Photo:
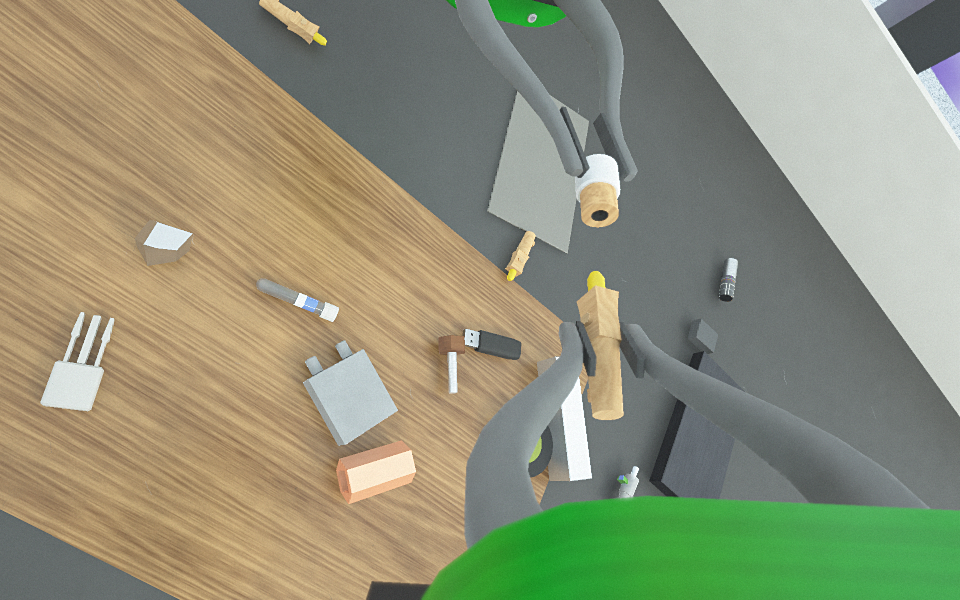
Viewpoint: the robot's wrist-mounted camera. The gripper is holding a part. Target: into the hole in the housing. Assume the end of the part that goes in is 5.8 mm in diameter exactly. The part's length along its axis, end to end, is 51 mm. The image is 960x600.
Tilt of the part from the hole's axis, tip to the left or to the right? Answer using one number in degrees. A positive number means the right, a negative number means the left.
-0.7
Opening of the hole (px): [599, 215]
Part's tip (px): [595, 273]
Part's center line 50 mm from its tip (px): [607, 413]
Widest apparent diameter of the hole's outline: 18 px
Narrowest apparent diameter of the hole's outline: 11 px
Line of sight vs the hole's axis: 50.4°
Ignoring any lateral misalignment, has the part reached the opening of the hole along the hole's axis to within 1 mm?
No
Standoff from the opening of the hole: 26 mm
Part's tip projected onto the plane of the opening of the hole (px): [590, 215]
